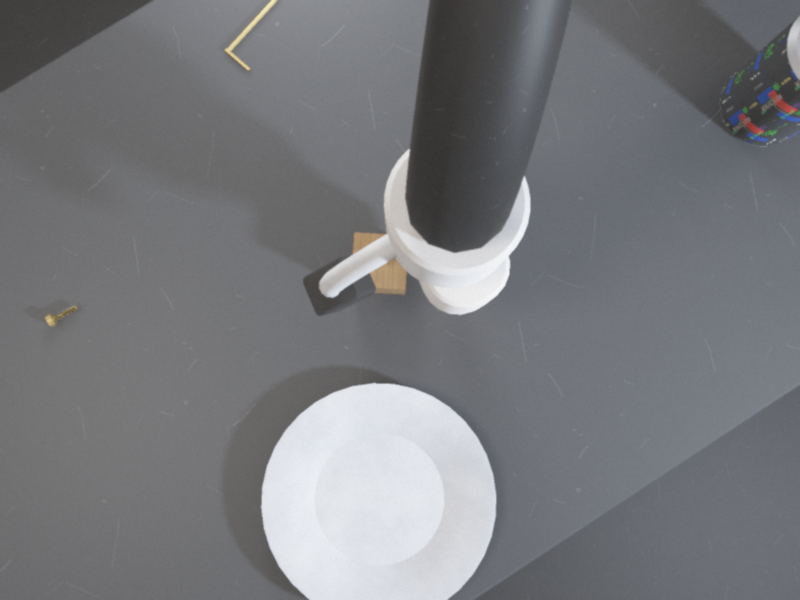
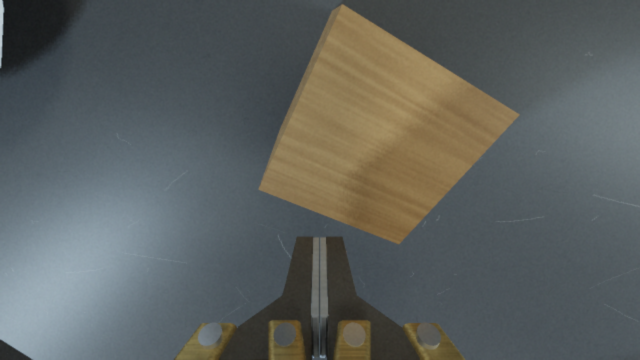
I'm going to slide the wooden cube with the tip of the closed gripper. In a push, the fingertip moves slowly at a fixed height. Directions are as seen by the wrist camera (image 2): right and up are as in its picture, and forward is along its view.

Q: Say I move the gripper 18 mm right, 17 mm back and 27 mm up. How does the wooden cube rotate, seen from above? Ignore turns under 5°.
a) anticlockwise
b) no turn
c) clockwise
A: a

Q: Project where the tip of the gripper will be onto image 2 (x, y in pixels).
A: (386, 177)

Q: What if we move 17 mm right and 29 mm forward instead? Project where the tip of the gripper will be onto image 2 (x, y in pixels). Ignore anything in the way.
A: (357, 238)

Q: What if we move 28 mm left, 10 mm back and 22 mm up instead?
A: (222, 192)

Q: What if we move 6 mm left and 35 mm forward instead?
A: (307, 235)
